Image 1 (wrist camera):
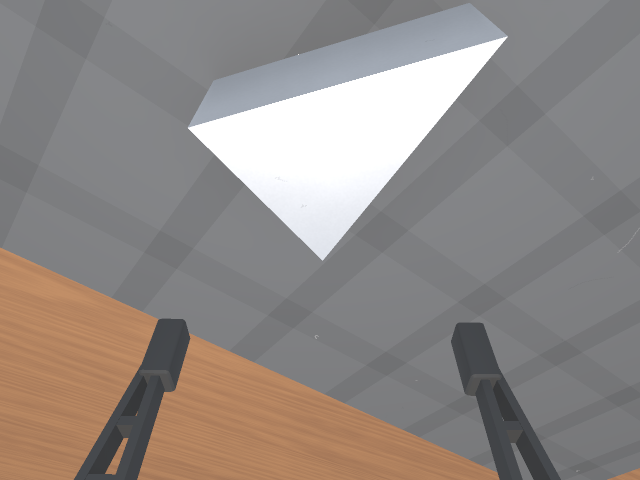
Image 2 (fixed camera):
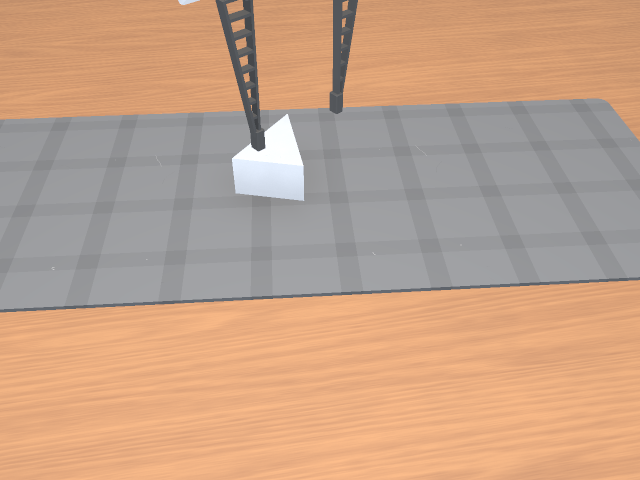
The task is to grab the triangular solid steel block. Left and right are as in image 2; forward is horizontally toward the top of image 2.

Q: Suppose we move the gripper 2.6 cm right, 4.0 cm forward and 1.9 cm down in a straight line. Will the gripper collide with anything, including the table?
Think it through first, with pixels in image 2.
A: Path of the gripper's tip: (298, 128) to (334, 121)
Height above the table: 6.2 cm to 4.4 cm
Nothing is in the way.
Answer: No.
